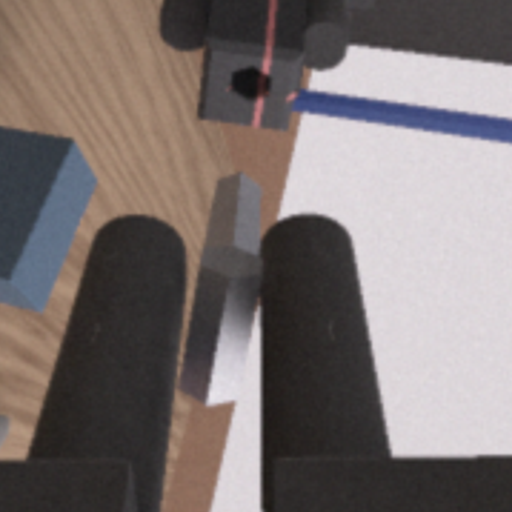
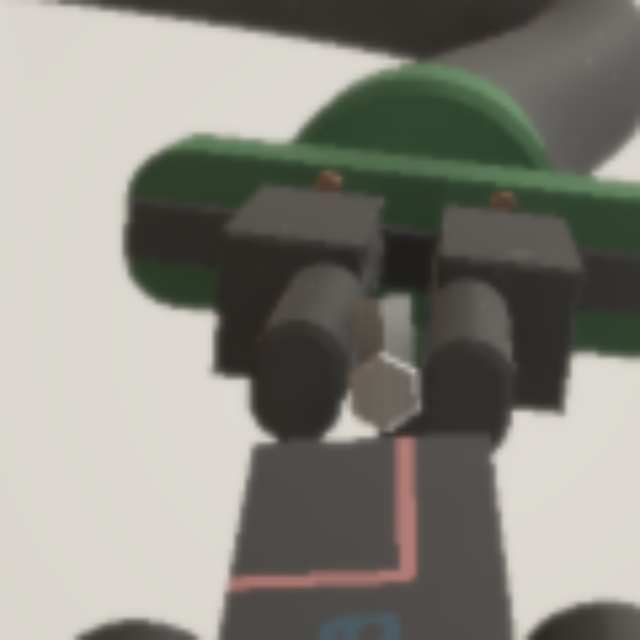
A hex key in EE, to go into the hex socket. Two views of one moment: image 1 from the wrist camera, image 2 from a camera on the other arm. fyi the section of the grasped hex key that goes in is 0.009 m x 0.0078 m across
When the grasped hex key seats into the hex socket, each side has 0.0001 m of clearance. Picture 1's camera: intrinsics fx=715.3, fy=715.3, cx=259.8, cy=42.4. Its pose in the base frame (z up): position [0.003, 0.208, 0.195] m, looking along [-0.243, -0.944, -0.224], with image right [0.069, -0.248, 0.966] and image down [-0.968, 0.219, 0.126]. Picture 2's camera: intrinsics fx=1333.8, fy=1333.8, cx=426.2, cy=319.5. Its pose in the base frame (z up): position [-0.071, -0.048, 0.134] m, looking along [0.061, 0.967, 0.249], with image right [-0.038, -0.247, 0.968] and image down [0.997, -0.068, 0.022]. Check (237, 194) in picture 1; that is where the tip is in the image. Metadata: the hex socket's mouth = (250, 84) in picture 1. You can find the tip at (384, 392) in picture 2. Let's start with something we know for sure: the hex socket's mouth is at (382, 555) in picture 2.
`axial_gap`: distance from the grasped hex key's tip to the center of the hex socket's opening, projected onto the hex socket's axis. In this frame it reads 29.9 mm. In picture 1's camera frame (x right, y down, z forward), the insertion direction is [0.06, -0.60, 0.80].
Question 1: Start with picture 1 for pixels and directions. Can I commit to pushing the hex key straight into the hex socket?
No. Tilt the hex key's rear end 29° away from the camera, pivoting on its tip. Then push it straight in.
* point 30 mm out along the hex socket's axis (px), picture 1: (237, 194)
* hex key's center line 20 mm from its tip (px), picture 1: (231, 242)
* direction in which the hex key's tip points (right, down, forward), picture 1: [0.01, -0.14, 0.99]
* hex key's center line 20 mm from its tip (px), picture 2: (386, 390)
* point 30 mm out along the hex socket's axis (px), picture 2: (385, 393)
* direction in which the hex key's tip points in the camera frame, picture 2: [0.02, -0.04, -1.00]
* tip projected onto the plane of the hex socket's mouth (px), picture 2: (381, 554)
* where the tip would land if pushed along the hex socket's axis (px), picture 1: (249, 84)
